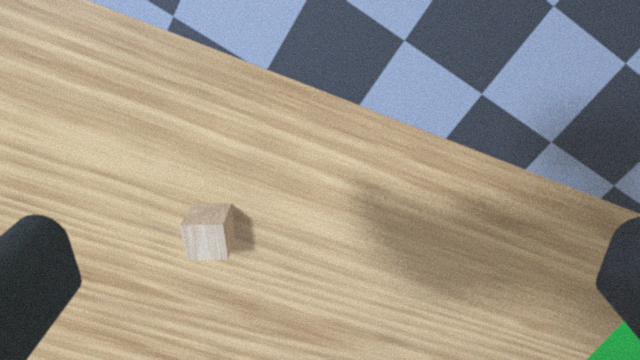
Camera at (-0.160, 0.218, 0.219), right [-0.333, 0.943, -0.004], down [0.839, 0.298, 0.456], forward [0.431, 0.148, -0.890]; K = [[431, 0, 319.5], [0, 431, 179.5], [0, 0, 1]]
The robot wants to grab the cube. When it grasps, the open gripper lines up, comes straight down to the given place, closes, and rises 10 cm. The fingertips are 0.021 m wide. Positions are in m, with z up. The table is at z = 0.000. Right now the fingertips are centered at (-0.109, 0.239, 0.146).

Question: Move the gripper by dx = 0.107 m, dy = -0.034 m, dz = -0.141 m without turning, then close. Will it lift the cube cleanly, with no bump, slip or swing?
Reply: Yes.

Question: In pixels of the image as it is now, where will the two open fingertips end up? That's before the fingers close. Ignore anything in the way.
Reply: (122, 230) and (305, 231)

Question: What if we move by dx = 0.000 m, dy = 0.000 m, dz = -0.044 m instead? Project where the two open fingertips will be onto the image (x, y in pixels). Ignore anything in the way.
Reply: (152, 163) and (514, 163)

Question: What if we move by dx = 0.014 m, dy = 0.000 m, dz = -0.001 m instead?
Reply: (74, 298) and (558, 299)
